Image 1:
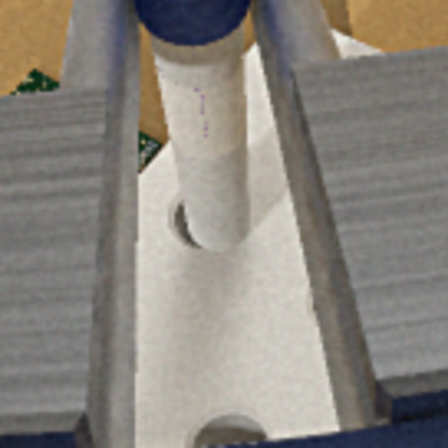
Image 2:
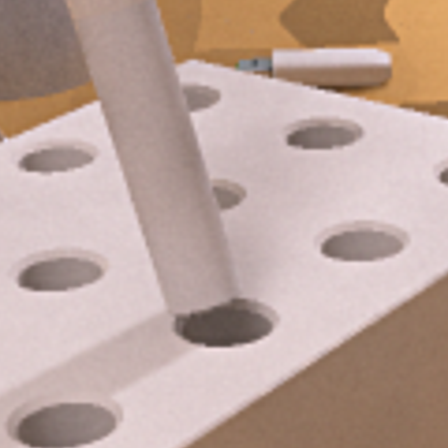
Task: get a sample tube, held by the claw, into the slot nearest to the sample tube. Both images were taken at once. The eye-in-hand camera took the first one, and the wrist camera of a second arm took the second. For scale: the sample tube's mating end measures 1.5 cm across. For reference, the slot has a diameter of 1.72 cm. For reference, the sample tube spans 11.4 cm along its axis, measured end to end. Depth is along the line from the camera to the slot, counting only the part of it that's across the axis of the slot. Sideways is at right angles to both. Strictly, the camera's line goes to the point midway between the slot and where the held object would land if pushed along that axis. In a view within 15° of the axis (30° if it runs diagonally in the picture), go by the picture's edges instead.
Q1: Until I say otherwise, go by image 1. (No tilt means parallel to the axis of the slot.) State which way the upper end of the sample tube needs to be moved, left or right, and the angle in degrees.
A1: Left, 7 degrees

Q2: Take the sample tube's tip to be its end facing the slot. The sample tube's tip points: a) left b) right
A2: a

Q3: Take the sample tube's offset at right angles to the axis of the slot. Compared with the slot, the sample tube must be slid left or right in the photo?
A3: Left

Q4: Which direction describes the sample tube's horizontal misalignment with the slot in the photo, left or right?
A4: Right

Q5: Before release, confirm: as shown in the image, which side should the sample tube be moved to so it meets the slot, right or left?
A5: Left

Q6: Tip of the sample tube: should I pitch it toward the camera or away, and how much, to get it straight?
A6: Toward, 13°

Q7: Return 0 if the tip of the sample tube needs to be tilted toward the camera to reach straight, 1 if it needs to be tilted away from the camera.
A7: 0

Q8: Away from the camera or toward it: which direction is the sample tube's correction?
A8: Away from the camera.
